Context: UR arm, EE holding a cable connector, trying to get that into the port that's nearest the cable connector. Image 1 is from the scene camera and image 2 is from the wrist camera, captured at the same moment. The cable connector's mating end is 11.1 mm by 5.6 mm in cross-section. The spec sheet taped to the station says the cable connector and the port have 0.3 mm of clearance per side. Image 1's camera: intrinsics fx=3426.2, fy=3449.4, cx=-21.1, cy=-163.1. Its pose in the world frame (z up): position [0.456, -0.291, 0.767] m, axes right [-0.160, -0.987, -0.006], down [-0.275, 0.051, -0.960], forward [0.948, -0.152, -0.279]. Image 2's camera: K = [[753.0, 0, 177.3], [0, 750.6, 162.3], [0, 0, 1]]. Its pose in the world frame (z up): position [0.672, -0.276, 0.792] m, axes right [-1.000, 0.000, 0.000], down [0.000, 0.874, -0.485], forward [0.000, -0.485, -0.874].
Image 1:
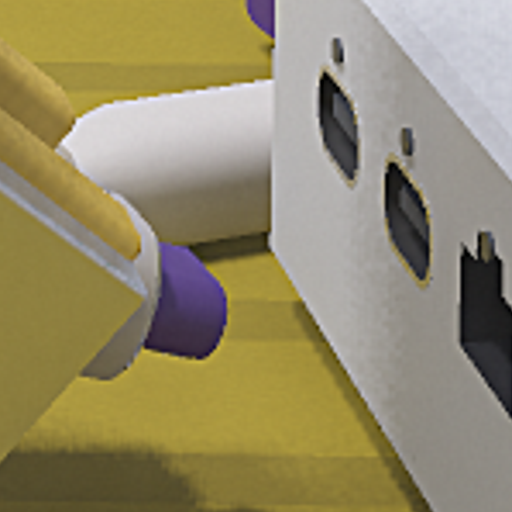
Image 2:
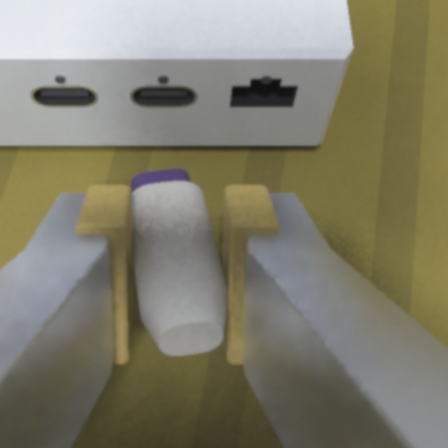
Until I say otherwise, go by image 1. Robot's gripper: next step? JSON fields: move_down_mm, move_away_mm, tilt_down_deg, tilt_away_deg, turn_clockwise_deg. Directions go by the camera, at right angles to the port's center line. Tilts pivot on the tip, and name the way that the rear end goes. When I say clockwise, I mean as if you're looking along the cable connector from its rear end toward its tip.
{"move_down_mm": -4.8, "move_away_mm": -2.8, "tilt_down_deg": 14, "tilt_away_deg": 16, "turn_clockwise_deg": 0}

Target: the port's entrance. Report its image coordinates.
(407, 220)

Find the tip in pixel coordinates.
(195, 303)

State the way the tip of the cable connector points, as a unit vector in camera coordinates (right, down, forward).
[0.90, 0.23, 0.37]

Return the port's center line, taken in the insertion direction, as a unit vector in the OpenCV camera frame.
[0.99, -0.05, 0.15]

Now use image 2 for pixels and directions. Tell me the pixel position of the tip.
(160, 180)

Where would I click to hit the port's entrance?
(163, 96)

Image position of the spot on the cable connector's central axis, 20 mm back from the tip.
(175, 260)

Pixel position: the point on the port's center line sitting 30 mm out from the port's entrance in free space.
(162, 241)

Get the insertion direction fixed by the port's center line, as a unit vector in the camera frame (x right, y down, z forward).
[0.00, -0.87, 0.49]

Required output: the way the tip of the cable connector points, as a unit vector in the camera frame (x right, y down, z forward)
[-0.15, -0.65, 0.74]

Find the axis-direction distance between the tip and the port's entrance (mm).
15

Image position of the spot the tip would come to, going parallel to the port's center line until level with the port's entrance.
(161, 112)

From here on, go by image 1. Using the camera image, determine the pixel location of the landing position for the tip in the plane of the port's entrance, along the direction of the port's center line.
(402, 288)
